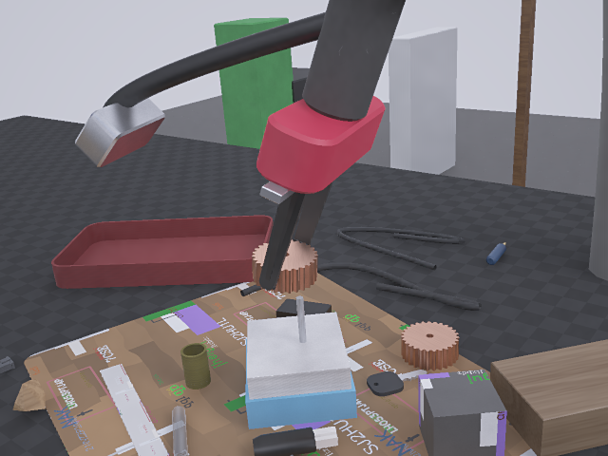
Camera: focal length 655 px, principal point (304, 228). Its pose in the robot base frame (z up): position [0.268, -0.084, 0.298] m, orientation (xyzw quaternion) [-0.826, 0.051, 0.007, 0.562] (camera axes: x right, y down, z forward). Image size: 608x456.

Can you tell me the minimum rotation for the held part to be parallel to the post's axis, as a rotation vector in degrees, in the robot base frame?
[-4, -4, 0]

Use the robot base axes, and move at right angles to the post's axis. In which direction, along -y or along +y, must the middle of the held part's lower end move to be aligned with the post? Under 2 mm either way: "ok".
+y

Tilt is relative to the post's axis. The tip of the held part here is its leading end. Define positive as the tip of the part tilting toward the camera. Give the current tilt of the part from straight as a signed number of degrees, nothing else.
-4.4

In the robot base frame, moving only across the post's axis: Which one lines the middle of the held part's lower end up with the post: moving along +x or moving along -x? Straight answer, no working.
+x

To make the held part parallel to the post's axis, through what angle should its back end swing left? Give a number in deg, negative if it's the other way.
4.3

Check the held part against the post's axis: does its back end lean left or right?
right

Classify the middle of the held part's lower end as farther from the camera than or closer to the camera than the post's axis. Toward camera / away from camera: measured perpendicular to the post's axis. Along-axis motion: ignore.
closer

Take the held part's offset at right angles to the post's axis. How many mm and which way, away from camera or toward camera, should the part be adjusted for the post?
5.1 mm away from the camera.

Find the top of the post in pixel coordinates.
(299, 297)

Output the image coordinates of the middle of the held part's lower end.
(285, 276)

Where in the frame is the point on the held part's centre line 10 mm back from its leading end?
(284, 264)

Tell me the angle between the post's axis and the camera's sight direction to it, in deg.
62.3

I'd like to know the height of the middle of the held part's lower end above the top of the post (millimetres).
20.3

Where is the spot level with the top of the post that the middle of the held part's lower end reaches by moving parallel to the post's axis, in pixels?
(287, 302)
